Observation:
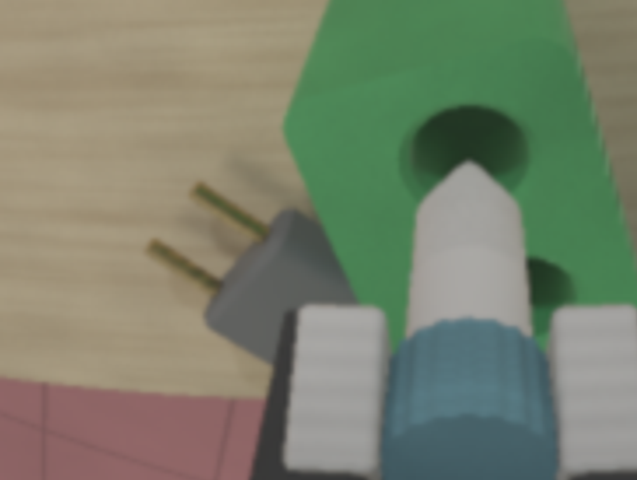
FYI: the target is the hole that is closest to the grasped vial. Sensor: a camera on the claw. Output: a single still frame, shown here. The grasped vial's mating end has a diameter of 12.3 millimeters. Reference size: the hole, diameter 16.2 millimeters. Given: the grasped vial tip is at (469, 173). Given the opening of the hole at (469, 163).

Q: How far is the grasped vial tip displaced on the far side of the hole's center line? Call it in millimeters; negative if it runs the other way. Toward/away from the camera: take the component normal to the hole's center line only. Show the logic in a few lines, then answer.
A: Tip at (469, 173), hole at (469, 163)
Gap along the axis ≈ 5.3 mm
Pushed straight in, it lands at (469, 152)
Its miss has a component of 10.8 px to the near side
Scale that way ≈ 6.38 px/mm
Offset = 10.8 / 6.38 = 1.7 mm
=> -1.7

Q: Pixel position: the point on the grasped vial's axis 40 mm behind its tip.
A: (469, 400)

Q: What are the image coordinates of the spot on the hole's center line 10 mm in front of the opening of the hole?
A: (469, 205)

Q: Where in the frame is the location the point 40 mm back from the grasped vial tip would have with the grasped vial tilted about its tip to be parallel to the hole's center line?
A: (467, 400)

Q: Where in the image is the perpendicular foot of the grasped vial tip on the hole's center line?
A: (469, 184)

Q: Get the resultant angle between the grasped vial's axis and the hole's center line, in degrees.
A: 0°
